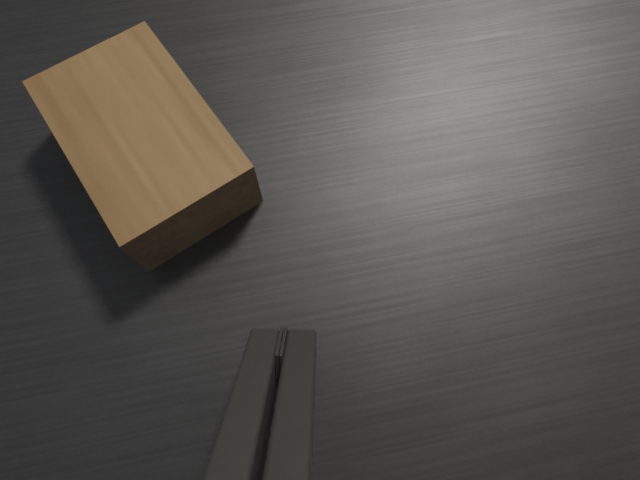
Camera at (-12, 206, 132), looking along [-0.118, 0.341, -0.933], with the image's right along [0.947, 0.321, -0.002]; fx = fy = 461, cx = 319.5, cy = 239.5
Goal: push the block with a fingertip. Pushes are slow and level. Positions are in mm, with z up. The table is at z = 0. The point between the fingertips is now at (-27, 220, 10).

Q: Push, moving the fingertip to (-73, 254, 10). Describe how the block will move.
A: It slides along with almost no turn.

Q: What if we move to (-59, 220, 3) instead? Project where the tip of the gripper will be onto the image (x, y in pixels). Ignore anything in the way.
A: (178, 310)

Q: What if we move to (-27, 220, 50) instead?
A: (267, 311)
